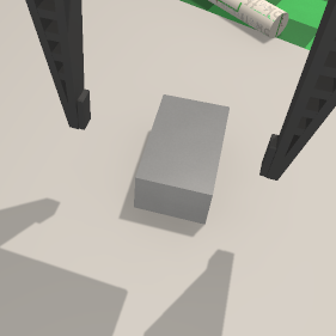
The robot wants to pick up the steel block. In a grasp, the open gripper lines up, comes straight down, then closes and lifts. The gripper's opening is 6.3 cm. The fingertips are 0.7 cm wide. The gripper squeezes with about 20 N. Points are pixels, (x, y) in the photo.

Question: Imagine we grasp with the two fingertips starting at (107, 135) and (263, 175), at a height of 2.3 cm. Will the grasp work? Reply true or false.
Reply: false
